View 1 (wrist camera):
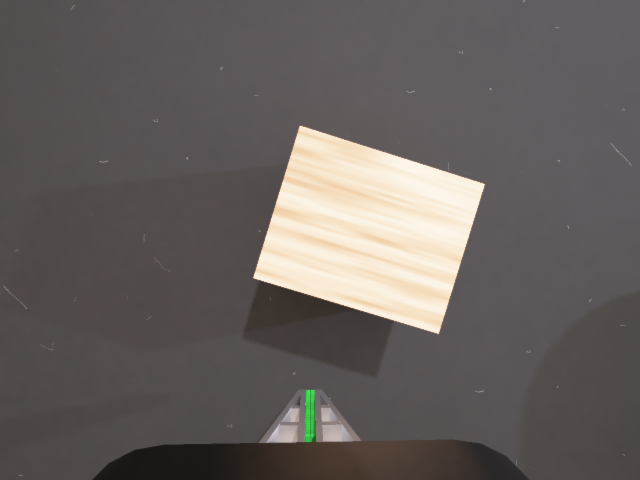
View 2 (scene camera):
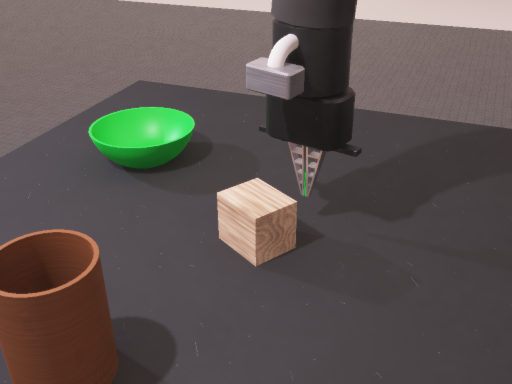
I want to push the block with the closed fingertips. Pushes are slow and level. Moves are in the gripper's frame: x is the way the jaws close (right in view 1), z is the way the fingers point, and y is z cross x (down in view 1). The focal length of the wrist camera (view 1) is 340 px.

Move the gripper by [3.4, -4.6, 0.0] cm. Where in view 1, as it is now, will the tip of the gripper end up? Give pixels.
[397, 277]

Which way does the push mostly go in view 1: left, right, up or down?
up

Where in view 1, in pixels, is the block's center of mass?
[358, 231]

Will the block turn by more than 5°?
Yes.
